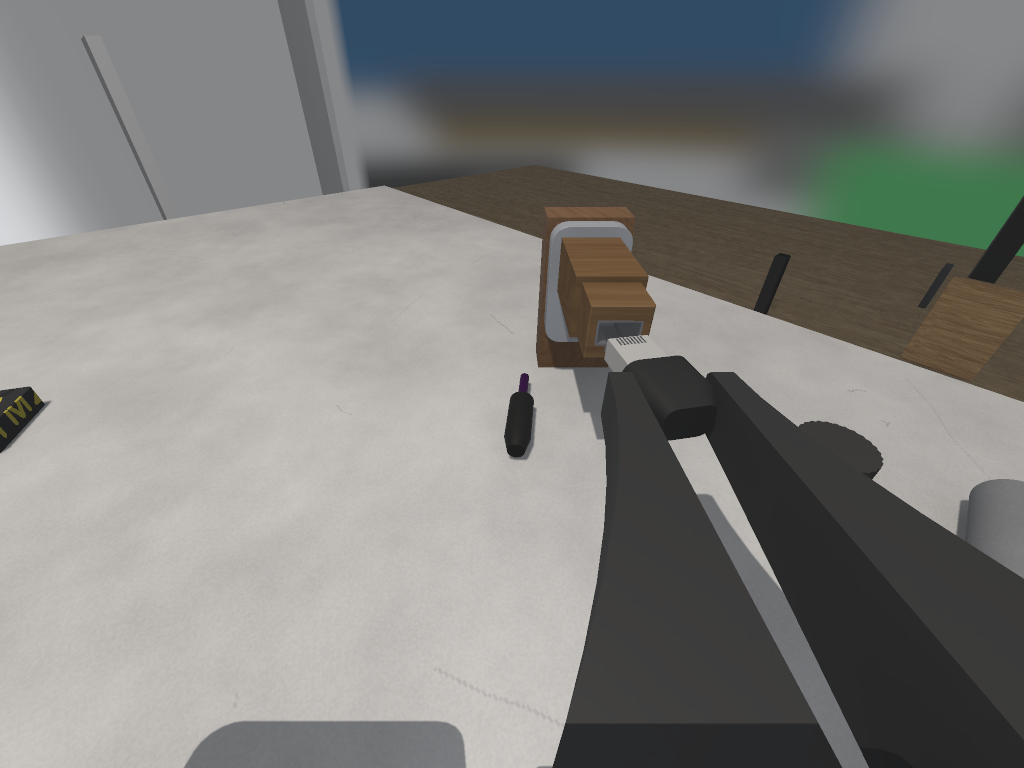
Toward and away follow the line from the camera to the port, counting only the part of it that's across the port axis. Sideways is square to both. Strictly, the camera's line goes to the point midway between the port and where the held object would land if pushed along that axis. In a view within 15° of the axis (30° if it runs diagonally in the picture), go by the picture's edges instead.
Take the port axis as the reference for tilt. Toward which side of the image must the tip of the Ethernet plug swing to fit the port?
Right
